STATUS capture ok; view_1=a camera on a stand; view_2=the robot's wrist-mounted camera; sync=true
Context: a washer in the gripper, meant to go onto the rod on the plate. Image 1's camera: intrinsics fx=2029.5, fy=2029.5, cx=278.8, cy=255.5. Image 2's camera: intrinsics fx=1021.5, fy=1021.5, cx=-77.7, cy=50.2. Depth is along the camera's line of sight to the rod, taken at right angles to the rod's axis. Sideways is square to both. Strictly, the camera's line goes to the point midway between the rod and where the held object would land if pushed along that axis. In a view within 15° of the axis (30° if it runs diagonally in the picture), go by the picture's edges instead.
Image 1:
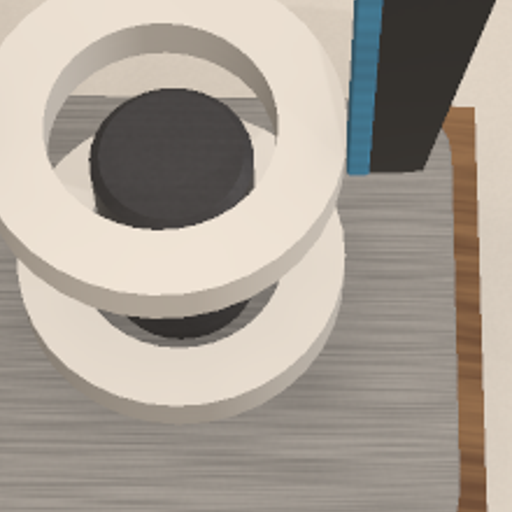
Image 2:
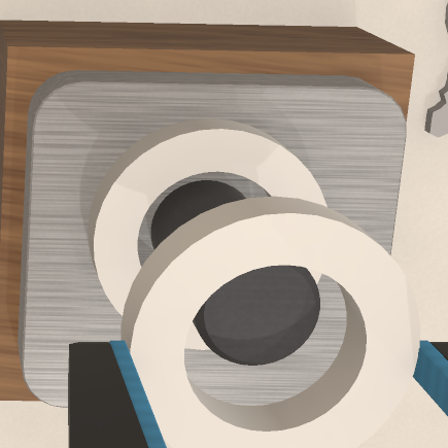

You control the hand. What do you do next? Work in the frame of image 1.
It's lined up and straight, so push it straight on.
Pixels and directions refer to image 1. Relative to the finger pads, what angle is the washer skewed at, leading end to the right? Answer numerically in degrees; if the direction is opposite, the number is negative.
-2
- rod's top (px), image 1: [170, 154]
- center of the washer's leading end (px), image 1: [162, 151]
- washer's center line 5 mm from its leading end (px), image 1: [161, 131]
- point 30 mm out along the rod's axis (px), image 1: [156, 19]
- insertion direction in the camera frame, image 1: [0.00, 0.43, 0.90]
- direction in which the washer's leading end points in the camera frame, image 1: [-0.03, 0.42, 0.91]
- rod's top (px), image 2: [259, 312]
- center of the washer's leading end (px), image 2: [259, 327]
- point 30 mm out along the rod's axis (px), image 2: [335, 422]
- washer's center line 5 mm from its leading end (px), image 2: [271, 343]
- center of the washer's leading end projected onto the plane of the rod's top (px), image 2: [253, 318]
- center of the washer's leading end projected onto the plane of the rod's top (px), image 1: [163, 162]
